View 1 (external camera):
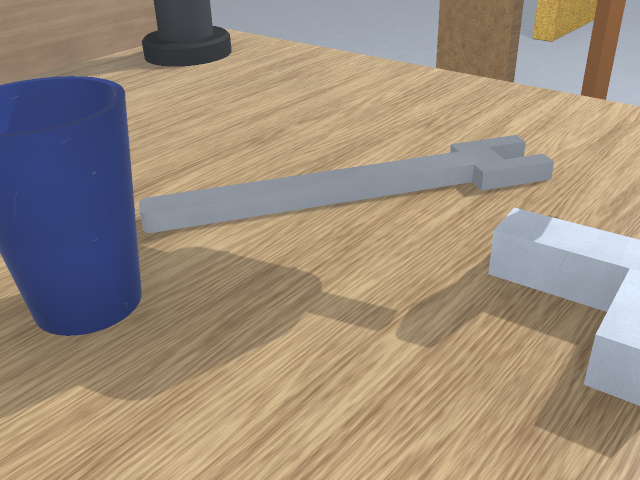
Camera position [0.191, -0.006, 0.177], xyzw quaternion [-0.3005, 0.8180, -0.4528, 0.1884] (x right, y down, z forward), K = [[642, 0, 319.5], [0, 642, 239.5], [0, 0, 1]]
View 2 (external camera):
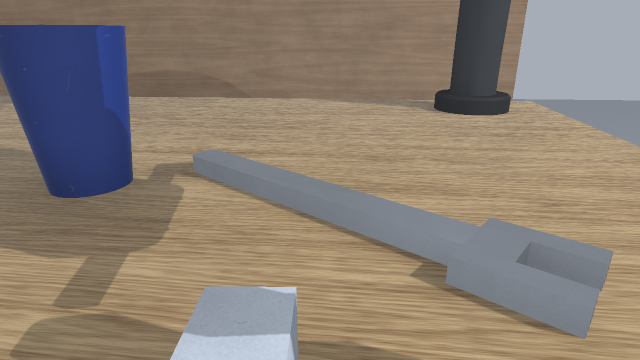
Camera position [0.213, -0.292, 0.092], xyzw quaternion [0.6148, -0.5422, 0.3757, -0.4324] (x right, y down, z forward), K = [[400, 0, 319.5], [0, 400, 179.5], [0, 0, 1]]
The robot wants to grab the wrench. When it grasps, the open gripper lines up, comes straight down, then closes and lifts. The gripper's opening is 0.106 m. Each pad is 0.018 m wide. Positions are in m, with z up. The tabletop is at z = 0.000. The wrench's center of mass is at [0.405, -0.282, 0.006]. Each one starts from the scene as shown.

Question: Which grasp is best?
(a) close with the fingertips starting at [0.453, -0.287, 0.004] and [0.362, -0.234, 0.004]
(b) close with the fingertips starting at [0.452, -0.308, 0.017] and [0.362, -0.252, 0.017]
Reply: (a)

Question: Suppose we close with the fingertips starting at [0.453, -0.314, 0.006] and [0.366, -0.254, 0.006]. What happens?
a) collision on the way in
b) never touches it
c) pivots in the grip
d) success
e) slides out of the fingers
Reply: d

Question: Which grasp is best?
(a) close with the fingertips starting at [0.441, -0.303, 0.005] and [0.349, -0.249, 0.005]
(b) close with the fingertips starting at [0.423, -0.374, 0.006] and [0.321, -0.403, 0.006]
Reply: (a)

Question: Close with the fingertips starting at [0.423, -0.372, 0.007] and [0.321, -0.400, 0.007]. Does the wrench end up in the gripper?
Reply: No.

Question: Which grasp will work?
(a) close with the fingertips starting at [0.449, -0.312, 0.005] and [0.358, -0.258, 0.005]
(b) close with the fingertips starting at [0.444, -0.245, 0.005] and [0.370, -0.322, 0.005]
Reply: (a)

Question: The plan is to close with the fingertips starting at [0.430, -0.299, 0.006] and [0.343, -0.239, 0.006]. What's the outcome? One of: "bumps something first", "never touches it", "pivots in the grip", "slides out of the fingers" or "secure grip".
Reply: secure grip

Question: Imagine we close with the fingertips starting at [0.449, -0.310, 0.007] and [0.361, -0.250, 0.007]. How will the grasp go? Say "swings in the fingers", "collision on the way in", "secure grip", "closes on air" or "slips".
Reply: secure grip
